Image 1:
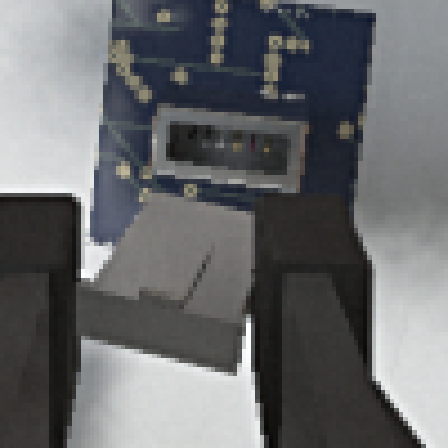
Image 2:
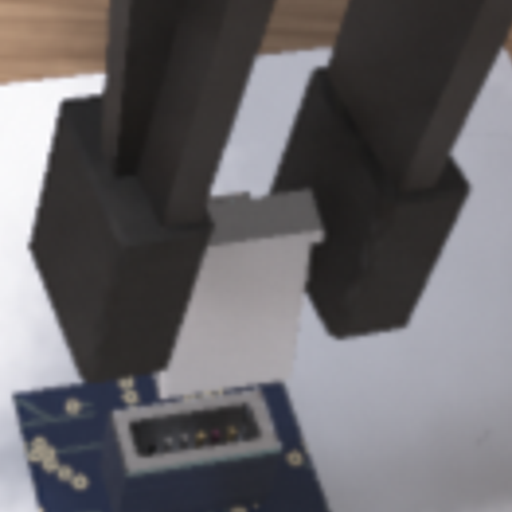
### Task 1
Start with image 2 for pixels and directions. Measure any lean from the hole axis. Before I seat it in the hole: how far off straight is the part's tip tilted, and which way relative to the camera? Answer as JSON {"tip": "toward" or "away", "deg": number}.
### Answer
{"tip": "away", "deg": 5}
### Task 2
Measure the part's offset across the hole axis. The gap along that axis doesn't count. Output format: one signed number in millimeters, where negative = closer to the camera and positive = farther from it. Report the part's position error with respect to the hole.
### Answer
-3.4
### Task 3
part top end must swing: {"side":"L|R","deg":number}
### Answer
{"side":"R","deg":4}
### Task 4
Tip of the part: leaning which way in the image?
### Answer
Right
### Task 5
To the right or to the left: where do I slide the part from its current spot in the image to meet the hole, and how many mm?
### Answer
To the left, 1.5 mm
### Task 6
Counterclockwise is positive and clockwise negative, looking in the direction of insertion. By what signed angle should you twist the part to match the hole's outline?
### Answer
+3°
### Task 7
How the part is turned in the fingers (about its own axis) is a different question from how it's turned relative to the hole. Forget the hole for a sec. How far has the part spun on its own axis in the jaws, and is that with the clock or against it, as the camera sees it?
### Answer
9 degrees with the clock
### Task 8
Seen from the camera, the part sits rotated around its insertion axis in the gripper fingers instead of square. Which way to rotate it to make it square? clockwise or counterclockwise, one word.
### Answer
counterclockwise
